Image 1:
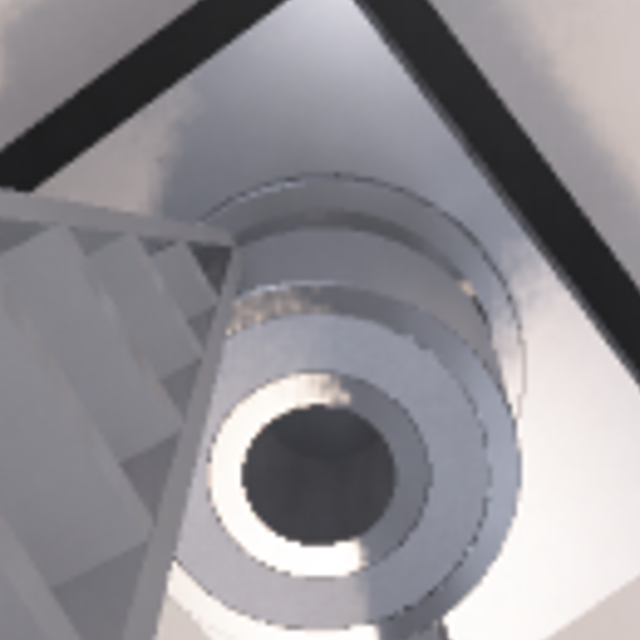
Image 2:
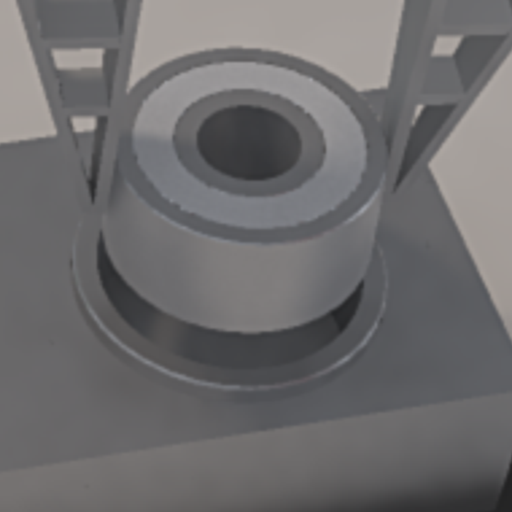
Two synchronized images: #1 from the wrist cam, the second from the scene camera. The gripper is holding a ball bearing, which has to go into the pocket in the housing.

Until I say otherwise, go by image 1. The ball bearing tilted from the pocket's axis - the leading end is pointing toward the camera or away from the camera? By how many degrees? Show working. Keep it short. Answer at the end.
If it were straight, the ball bearing would be seen about 21° from end-on
It's seen about 23° from end-on
Its tail end leans 23 - 21 = 2° away from the camera, so its leading end points toward the camera
Answer: toward, 2°

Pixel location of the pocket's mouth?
[328, 373]

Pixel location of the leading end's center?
[326, 398]

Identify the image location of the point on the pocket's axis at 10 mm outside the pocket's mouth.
[325, 403]

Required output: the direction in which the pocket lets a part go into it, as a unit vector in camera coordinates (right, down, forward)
[-0.02, -0.17, 0.99]

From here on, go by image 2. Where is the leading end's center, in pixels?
[236, 230]

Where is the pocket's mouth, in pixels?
[229, 265]

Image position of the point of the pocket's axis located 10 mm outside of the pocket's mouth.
[237, 223]

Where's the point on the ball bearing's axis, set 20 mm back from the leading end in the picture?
[249, 142]

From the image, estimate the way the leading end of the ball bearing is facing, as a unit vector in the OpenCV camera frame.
[0.04, 0.69, 0.73]

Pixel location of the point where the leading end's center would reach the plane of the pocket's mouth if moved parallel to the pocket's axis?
[229, 265]

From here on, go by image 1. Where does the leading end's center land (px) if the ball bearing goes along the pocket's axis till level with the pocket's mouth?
[328, 373]
